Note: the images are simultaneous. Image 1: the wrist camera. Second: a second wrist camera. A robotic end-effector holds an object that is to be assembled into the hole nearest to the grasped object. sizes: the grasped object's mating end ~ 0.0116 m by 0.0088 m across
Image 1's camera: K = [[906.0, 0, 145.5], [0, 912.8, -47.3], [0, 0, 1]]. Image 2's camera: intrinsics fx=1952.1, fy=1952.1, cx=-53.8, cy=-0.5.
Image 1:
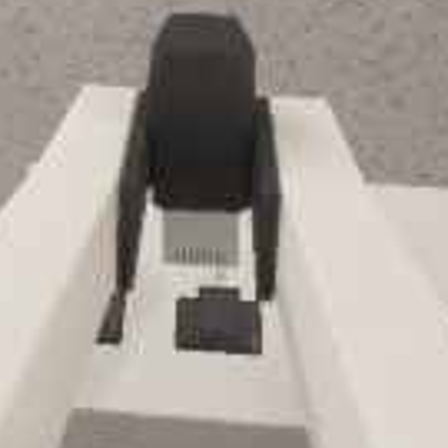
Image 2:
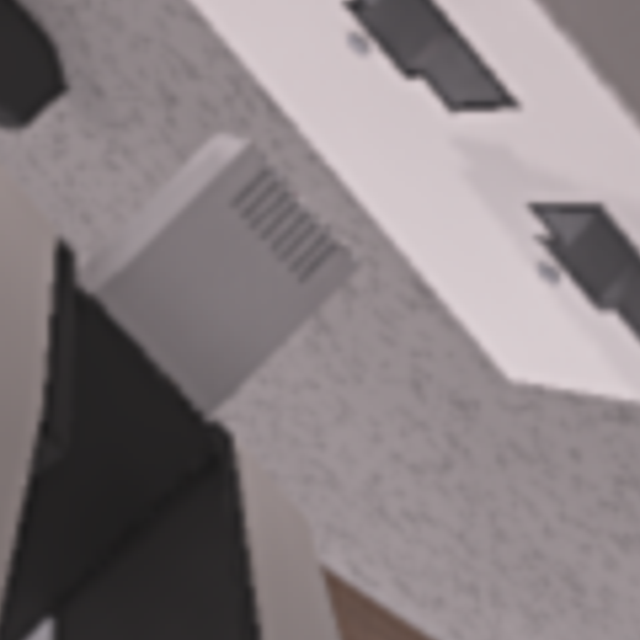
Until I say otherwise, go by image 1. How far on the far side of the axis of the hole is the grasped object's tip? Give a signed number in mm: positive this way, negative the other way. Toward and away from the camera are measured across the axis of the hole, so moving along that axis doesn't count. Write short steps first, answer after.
Image 1: tip at (201, 249), hole at (218, 325)
Image 2: tip at (290, 196), hole at (422, 33)
Let g be the gap along the axis, d the offset away from image 1's camera, and s the offset to the right in image 1
s ≈ -3.6 mm
In image 1 it looks 10.7 mm out along the axis: 0.44 g + 0.9 d + 0.02 s = 10.7
In image 2 it looks 14.2 mm out along the axis: 0.91 g + 0.39 d - 0.15 s = 14.2
Solving: g = 12.5 mm, d = 5.9 mm
Answer: 5.9

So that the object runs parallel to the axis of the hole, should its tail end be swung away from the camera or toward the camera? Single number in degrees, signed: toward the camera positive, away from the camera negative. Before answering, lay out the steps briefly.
If it were straight, the object would be seen about 30° from end-on
It's seen about 39° from end-on
Its tail end leans 39 - 30 = 9° away from the camera, so its tip points toward the camera
Answer: 9

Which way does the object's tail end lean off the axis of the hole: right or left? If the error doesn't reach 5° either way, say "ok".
ok
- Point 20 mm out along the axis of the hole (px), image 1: (223, 261)
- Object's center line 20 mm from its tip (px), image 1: (201, 157)
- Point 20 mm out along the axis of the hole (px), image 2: (224, 237)
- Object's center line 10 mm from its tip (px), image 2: (187, 298)
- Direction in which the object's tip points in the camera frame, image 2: [0.72, -0.68, 0.11]
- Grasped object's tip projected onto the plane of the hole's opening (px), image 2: (407, 75)
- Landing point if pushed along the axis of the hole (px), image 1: (199, 288)

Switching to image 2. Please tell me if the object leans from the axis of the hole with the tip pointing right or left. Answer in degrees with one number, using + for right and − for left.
1
